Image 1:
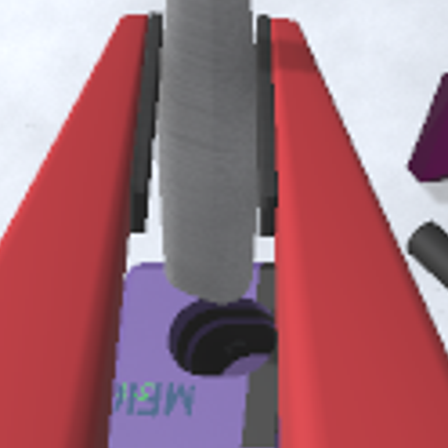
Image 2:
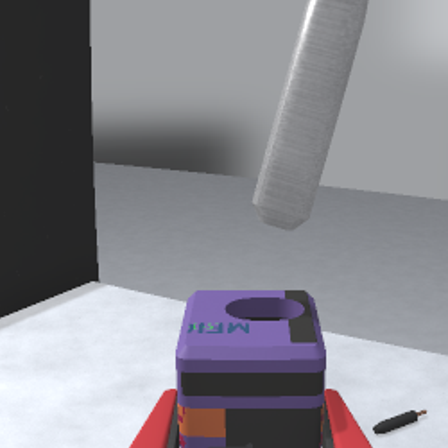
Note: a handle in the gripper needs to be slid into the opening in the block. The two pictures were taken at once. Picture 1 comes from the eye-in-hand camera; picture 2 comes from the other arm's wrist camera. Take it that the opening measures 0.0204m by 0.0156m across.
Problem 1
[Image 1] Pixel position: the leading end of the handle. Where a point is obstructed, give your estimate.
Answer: (208, 280)
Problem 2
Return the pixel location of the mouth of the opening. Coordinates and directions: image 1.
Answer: (222, 336)
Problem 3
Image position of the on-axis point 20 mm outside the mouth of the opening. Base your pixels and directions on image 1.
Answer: (192, 299)
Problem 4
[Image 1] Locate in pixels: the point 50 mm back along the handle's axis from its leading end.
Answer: (208, 140)
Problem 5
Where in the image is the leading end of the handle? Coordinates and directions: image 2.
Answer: (276, 224)
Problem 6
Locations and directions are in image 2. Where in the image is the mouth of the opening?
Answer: (264, 308)
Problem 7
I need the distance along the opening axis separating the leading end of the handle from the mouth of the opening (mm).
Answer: 21.5 mm
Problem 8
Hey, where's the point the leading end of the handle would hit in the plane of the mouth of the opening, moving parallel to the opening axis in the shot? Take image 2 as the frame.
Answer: (275, 304)
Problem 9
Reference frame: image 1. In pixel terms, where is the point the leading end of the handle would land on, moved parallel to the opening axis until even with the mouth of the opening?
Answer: (239, 321)
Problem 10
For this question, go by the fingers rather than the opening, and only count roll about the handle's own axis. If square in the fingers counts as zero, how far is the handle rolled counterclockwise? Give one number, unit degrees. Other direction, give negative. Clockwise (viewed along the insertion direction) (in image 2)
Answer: -20
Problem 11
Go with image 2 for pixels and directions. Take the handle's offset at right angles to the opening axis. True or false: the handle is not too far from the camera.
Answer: False
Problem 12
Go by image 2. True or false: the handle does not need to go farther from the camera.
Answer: True
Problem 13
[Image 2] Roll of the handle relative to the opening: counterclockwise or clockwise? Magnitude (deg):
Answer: clockwise, 15°
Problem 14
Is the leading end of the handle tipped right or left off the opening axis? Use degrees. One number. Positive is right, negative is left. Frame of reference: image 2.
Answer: -15
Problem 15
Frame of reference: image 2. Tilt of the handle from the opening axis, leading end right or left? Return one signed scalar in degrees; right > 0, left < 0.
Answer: -15
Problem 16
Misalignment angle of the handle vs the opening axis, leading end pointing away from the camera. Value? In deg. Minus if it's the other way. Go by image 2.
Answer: -3
